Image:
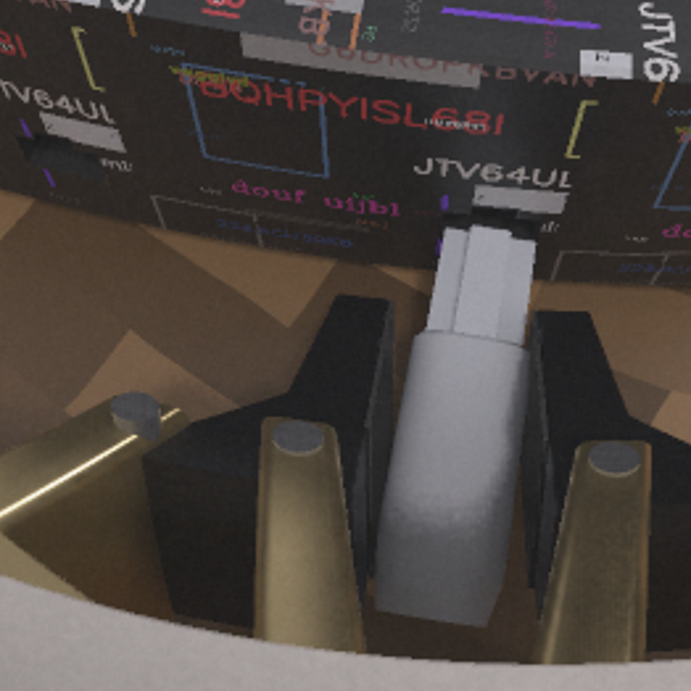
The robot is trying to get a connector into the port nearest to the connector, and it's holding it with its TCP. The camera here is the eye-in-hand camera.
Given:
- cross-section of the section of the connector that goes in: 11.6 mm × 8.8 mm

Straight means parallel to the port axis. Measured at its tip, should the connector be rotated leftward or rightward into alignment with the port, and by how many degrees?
Leftward, 5.9°
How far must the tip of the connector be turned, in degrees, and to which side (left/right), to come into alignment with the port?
5.9 degrees, left
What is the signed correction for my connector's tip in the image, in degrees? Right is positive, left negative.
-5.9°
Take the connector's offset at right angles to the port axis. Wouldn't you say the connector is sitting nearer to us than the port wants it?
No
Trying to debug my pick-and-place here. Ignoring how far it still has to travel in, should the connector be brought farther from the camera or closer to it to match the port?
Closer
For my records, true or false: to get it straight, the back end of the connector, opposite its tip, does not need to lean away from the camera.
True
